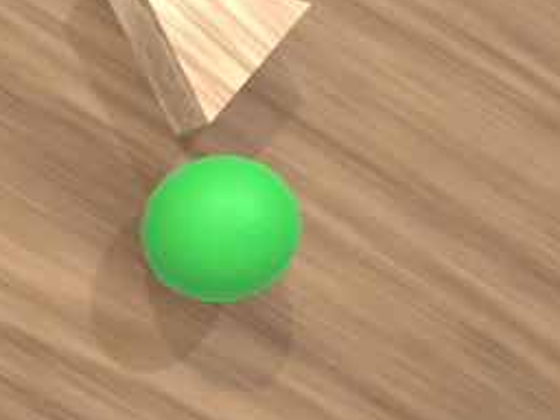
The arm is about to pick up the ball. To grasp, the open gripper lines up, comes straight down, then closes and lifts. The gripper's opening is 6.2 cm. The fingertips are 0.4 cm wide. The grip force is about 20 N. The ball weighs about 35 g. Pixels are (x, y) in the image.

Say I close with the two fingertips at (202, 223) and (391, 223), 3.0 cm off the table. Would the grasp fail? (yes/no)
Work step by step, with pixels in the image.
Way in: a finger hits the ball at (225, 224).
Answer: yes
